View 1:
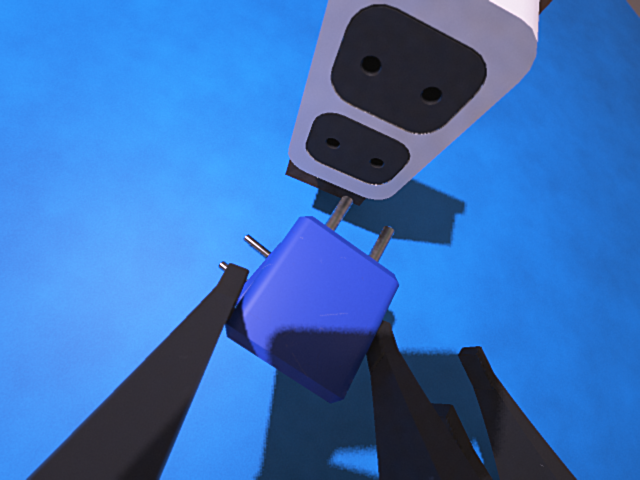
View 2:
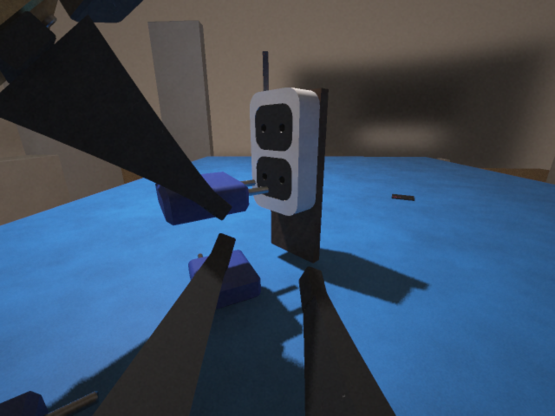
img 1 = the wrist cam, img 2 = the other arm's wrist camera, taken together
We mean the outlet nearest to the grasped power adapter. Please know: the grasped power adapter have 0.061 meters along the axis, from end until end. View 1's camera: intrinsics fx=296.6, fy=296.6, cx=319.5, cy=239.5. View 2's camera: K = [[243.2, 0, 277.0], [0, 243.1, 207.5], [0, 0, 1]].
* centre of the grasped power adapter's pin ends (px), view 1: [369, 214]
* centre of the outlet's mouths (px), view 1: [354, 153]
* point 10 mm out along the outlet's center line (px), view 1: [348, 174]
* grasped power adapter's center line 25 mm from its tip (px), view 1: [336, 269]
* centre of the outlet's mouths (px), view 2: [272, 178]
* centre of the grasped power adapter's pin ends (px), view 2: [260, 185]
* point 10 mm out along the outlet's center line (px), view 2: [262, 180]
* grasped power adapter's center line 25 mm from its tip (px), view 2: [224, 191]
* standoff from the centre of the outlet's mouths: 2.22 cm
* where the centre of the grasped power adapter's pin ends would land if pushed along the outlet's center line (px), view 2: [284, 180]
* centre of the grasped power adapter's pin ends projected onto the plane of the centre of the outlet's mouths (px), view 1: [382, 166]

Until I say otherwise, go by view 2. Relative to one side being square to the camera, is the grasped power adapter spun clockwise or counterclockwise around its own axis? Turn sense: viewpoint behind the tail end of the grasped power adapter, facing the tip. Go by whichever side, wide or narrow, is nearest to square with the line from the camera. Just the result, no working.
clockwise

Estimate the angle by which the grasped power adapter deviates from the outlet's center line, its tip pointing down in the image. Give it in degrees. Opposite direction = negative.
3

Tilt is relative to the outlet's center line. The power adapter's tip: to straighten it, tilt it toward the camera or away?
Away, by 13°.

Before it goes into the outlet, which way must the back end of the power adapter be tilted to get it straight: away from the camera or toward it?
The back end must be tilted 13° toward the camera.

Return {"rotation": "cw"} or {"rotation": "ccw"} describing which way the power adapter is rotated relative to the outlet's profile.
{"rotation": "cw"}

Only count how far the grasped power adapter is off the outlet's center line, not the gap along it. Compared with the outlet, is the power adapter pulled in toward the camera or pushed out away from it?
Pulled in

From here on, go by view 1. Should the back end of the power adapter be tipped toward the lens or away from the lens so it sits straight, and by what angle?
Away from the lens, 2°
